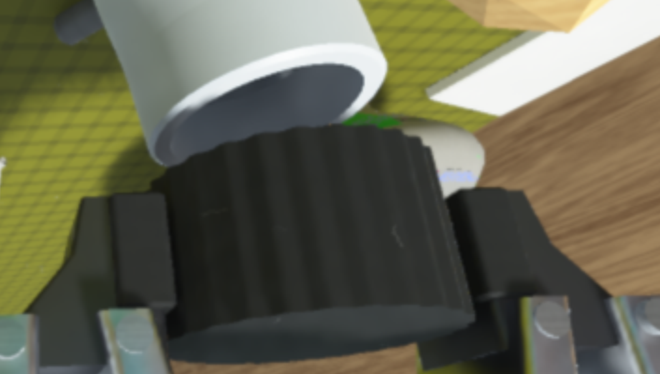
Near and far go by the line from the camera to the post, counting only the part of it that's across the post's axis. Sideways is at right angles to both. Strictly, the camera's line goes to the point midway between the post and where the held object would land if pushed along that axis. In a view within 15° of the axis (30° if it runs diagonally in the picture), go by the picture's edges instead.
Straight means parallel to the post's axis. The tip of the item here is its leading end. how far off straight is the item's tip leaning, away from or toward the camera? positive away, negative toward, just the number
+4°

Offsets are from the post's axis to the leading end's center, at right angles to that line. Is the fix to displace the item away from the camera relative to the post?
No

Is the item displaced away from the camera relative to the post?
Yes

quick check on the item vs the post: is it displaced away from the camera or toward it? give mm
away from the camera, 3.4 mm

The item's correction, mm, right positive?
1.4 mm

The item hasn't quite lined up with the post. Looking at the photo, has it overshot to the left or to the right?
It has overshot to the left.

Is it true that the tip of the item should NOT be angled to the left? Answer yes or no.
no
